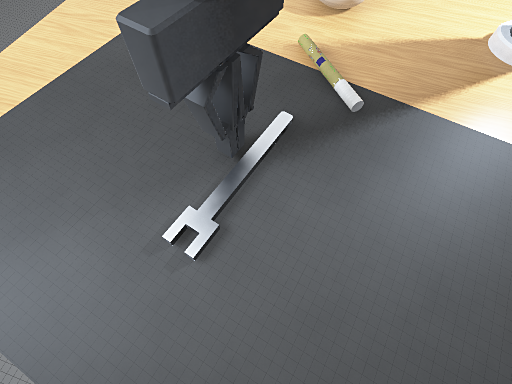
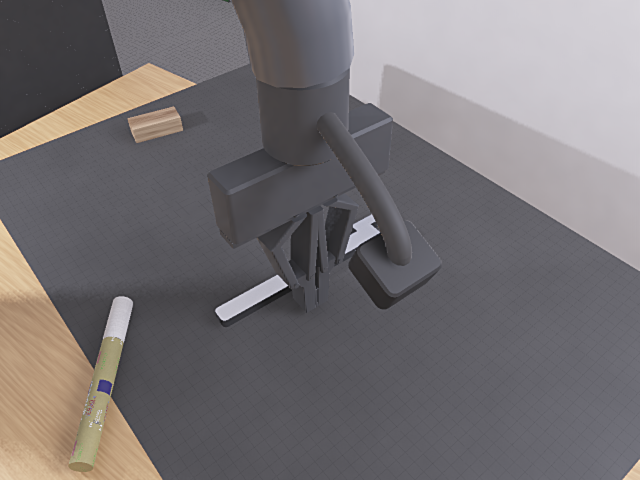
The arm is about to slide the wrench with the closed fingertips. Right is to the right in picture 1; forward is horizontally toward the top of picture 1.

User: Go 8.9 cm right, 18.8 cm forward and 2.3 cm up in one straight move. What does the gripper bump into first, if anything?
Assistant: Nothing
